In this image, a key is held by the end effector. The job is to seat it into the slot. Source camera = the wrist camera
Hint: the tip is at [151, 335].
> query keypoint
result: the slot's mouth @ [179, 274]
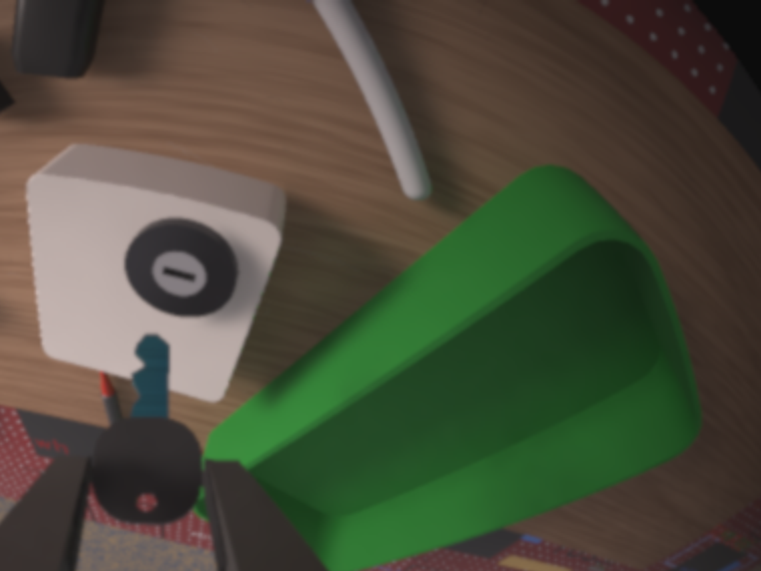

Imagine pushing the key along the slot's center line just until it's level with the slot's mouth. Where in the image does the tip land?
[178, 273]
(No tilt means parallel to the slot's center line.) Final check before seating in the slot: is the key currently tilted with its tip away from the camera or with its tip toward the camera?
It is tilted with its tip 11° toward the camera.
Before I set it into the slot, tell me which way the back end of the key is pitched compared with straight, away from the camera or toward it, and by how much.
Away from the camera by 11°
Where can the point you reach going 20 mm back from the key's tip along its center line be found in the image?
[149, 414]
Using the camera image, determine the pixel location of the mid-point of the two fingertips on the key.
[147, 468]
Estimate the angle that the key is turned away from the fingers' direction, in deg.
43°
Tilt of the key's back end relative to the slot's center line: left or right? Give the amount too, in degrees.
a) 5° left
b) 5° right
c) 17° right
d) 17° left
c
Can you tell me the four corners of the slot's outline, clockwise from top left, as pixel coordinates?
[163, 265], [196, 274], [194, 282], [162, 274]
